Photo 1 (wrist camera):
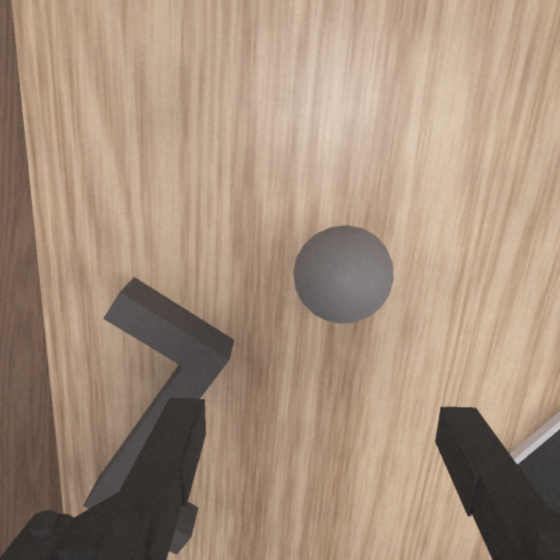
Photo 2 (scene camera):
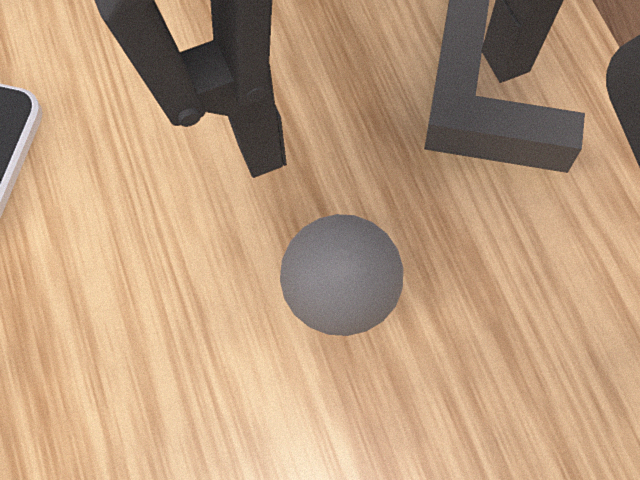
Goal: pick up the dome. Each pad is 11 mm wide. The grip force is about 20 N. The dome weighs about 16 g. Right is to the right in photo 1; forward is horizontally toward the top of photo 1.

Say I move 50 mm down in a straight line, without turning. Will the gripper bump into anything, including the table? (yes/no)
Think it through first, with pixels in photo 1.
Path of the gripper's tip: (321, 420) to (313, 338)
Height above the table: 103 mm to 53 mm
Nothing is in the way.
Answer: no
